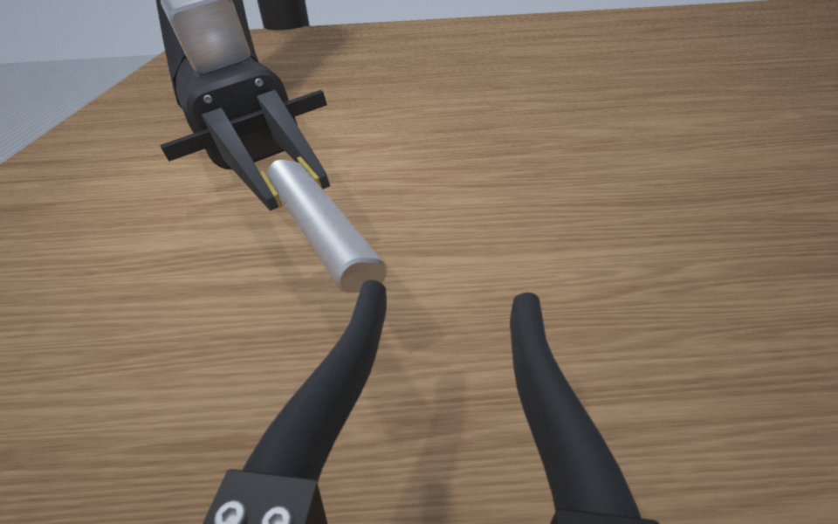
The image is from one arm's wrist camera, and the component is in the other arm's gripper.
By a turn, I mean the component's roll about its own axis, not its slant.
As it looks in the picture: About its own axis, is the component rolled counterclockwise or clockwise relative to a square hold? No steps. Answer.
clockwise

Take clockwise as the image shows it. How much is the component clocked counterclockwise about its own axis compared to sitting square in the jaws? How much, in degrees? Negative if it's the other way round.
-32
